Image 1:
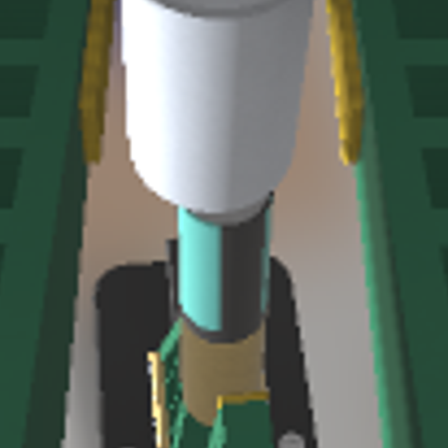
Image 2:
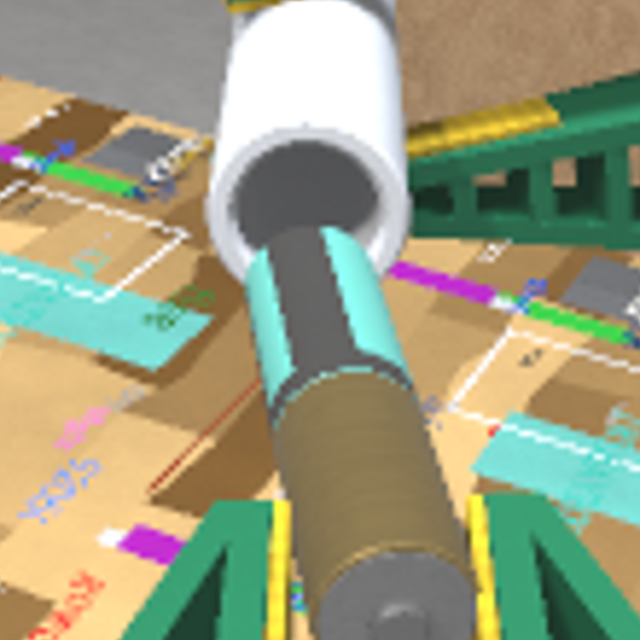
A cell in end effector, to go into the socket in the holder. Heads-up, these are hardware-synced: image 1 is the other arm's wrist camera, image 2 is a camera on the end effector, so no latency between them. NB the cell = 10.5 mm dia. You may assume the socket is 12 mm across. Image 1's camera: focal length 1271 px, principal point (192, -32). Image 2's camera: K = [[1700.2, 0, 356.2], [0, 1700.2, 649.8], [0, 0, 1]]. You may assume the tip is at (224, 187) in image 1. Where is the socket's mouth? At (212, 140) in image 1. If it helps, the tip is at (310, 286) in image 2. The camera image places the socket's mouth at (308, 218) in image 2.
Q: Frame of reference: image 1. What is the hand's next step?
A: Swing the cell's back end 8° away from the viewer, pivoting on its tip. Move the cell 2 mm to the left. Then push it straight in.

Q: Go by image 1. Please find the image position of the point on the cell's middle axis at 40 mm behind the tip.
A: (222, 376)

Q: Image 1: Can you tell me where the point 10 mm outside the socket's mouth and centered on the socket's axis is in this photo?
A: (210, 189)

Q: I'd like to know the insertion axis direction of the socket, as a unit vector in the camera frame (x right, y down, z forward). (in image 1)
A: [0.01, -0.63, -0.77]

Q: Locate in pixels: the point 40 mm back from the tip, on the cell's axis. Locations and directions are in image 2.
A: (387, 580)

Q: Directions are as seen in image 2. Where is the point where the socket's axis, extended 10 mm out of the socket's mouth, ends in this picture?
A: (306, 271)

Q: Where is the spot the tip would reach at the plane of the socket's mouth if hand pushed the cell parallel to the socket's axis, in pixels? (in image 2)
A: (312, 235)

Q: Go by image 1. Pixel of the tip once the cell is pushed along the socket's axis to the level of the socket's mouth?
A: (227, 141)

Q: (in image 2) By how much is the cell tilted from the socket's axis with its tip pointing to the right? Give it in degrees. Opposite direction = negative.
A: -8

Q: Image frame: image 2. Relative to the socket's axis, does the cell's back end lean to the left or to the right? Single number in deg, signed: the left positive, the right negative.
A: -8
